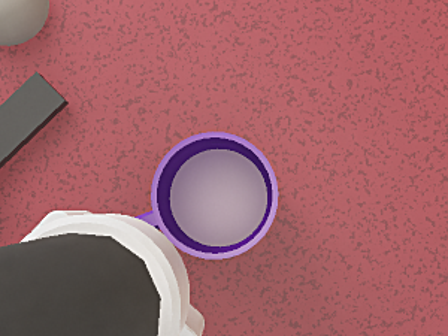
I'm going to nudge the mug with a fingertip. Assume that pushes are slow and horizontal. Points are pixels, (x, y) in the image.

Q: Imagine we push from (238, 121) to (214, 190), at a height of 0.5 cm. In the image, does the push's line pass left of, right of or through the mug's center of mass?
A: Through it

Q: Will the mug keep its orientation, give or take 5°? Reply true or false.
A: true
